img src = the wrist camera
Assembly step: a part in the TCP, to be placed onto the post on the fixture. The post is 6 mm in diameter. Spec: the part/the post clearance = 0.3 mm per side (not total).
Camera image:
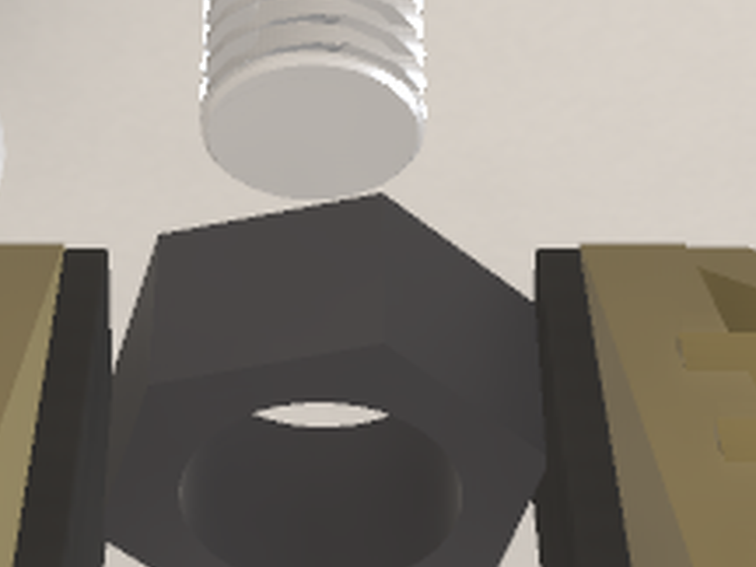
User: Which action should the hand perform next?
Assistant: Swing the part's rear end 7° away from the camera, pivoting on its leading end. Shift the part 2 mm toward the camera. Then push it straight on.
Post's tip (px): (312, 134)
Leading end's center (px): (322, 337)
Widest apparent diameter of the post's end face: 225 px
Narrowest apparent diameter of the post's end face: 143 px
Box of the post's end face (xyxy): [200, 61, 425, 203]
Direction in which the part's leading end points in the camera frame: [0.01, -0.64, 0.77]
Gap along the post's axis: 5 mm
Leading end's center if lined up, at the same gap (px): (311, 300)
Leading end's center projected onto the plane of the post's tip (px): (322, 172)
